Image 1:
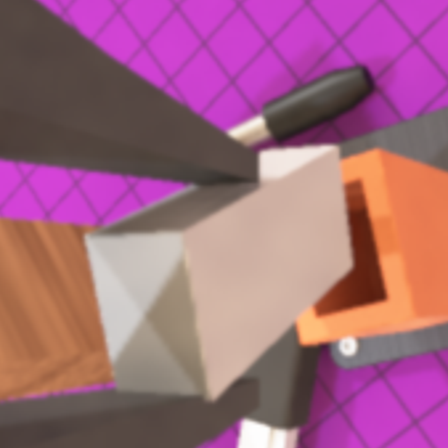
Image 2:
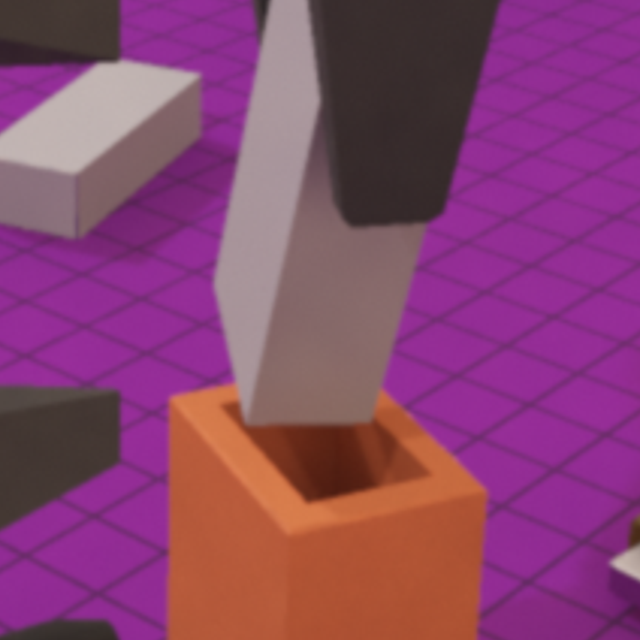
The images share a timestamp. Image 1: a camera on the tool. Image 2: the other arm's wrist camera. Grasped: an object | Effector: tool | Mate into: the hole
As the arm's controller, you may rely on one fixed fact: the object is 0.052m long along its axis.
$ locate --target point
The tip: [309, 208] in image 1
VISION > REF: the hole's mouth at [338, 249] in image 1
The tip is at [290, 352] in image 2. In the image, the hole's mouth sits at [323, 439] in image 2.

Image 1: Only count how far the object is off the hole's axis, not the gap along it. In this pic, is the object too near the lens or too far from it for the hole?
Too far
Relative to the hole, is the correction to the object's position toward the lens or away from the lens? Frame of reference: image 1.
Toward the lens
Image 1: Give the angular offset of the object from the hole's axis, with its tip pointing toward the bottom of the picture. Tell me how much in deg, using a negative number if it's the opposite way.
-17
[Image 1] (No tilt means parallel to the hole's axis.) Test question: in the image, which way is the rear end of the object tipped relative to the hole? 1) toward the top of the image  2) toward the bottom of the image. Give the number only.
2
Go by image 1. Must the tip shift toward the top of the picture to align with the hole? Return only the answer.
No
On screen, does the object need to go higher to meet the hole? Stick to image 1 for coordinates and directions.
No
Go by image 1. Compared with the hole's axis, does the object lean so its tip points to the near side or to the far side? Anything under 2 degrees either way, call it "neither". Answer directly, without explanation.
Far side
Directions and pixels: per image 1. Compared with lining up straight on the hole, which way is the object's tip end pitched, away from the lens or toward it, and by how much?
Away from the lens, 7°
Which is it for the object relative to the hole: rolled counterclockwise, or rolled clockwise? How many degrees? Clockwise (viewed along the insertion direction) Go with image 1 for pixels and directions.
Clockwise, 13 degrees
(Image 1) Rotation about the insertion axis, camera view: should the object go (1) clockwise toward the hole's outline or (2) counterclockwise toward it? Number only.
2
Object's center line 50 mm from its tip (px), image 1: [158, 312]
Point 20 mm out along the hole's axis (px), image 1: [283, 244]
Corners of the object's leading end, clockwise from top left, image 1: [265, 150], [338, 144], [353, 266], [281, 267]
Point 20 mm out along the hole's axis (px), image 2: [330, 261]
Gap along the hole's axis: 7 mm
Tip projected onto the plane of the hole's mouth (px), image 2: [288, 409]
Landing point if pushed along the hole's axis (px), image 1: [326, 211]
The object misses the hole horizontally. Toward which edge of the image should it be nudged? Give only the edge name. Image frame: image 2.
right
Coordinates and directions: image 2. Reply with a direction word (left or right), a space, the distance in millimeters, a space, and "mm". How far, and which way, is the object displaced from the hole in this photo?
left 4 mm
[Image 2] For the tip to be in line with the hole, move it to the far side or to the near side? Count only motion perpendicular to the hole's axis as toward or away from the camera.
Near side
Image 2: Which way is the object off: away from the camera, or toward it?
away
